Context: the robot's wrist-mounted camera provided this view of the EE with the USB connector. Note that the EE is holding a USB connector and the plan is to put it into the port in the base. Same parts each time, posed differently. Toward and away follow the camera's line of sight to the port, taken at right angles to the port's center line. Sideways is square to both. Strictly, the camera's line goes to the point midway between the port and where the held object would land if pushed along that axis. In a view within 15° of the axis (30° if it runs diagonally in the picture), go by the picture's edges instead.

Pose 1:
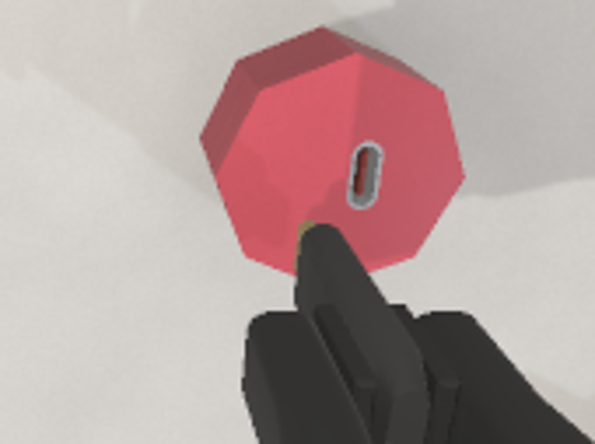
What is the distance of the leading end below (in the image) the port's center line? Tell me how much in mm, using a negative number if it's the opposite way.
9

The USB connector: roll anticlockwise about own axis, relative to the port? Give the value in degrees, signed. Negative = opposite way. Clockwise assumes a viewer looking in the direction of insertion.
0

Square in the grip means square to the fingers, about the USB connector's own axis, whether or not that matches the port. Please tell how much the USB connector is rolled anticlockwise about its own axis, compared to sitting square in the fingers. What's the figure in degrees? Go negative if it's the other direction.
0

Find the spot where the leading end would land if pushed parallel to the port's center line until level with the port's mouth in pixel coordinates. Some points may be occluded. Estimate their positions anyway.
(298, 236)

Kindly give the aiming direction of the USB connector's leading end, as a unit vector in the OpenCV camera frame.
[0.00, -0.42, 0.91]

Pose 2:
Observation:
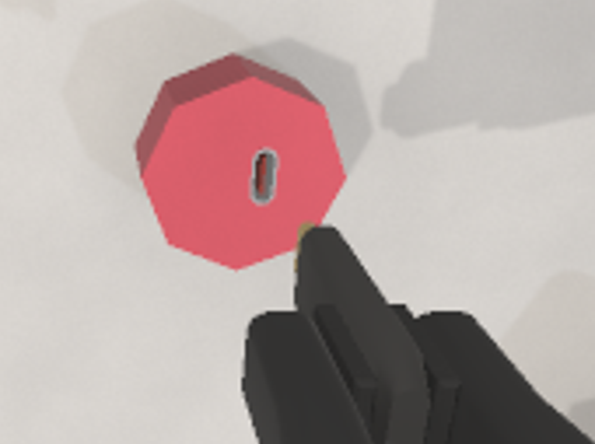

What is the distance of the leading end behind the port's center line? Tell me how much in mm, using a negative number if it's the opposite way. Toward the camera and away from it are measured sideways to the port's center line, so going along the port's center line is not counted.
0

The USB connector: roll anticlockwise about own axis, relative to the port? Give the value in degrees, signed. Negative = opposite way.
0

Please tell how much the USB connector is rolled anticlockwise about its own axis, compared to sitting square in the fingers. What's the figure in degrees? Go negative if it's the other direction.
0

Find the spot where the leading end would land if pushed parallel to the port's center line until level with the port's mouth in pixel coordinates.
(263, 177)

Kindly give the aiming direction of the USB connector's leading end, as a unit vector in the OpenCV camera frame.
[0.00, -0.41, 0.91]
